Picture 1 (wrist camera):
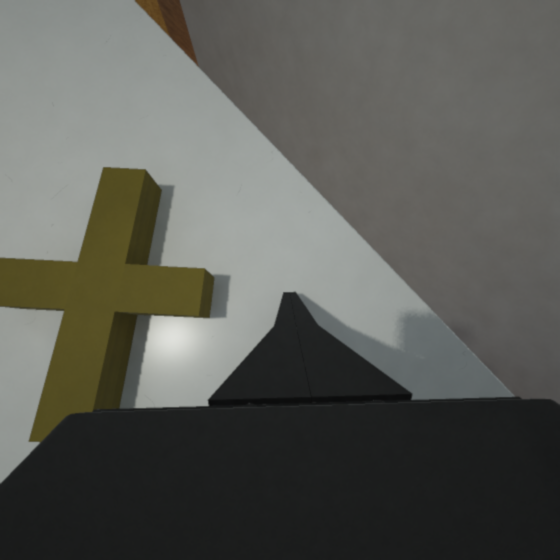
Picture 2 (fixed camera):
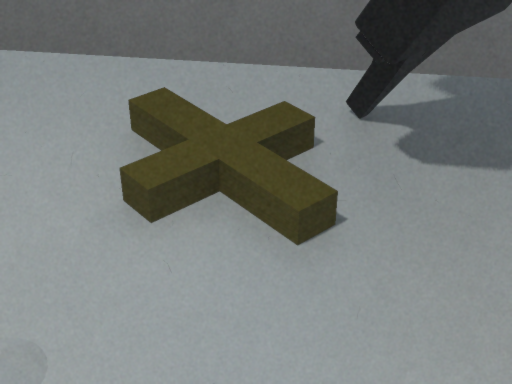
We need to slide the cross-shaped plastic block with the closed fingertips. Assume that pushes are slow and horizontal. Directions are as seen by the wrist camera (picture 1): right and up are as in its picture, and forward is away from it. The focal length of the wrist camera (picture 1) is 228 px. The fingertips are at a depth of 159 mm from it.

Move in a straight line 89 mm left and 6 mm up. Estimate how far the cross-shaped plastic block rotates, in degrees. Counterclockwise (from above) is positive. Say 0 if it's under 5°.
0
